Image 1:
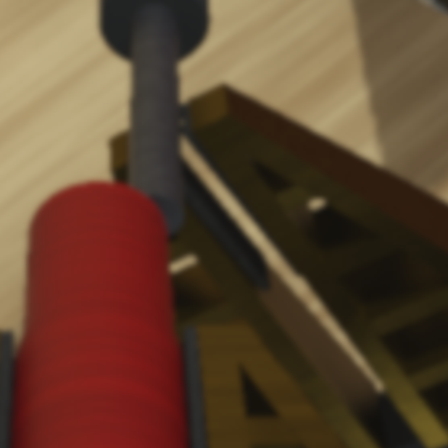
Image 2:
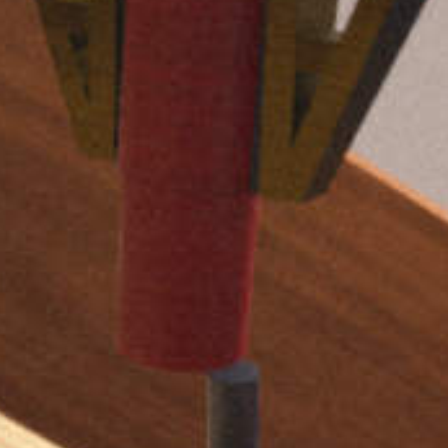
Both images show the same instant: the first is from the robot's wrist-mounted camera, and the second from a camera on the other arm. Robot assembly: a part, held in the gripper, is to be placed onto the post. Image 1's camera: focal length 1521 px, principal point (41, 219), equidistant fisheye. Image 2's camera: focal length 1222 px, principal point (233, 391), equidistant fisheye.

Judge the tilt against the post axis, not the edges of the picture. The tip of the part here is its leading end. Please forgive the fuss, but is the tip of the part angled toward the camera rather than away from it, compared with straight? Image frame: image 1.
No
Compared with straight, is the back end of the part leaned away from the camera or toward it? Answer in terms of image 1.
Toward the camera
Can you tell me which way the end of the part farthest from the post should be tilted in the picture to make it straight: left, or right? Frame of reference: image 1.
Left
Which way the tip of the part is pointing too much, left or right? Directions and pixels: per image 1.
It points too much to the left.
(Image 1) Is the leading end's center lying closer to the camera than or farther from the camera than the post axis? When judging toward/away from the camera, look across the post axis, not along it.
farther
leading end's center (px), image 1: (97, 236)
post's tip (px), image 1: (156, 216)
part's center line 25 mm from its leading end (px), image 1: (99, 421)
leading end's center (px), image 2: (180, 348)
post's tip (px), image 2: (233, 371)
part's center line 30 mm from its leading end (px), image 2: (200, 45)
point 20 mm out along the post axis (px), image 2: (233, 176)
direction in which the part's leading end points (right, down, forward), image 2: [-0.07, 0.91, 0.42]
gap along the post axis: 0.2 cm
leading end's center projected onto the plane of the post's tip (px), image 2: (180, 362)
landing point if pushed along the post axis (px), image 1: (98, 225)
